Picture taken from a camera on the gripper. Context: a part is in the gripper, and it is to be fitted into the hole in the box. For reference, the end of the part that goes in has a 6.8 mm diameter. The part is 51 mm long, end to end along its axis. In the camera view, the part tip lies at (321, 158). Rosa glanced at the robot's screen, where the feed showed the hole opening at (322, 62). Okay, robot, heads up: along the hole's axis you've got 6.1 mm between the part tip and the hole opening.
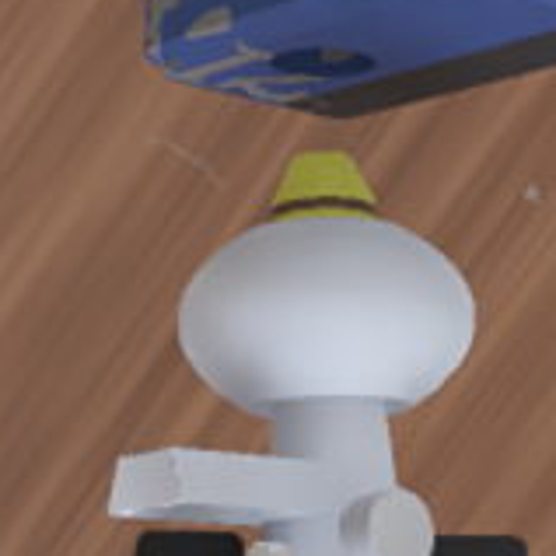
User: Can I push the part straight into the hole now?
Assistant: Not yet. Tilt the part's back end 3° left, pivoting on its tip. Move the part 1.3 mm closer to the camera. Then push it straight in.
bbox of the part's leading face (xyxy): [293, 151, 350, 166]
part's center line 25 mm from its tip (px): (332, 536)
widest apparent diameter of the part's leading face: 58 px
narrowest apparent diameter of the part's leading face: 15 px
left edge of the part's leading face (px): (293, 159)
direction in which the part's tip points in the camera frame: [-0.03, -0.99, 0.14]
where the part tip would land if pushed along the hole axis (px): (323, 68)
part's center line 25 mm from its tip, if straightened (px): (314, 537)
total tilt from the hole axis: 3°
